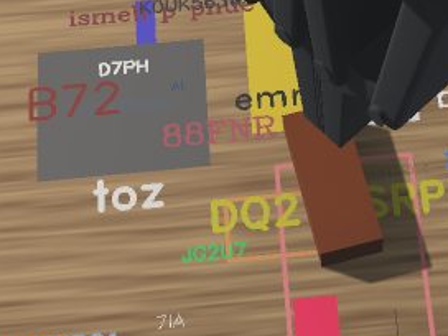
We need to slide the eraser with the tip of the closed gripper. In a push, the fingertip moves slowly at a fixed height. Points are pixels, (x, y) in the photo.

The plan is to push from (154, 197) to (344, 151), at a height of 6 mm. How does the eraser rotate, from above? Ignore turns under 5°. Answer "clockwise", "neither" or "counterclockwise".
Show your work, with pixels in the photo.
In the photo, it goes mostly right.
The center of mass is at (331, 182).
The push's line passes above the center of mass.
Pushing right, above the center of mass, turns it clockwise.
Answer: clockwise
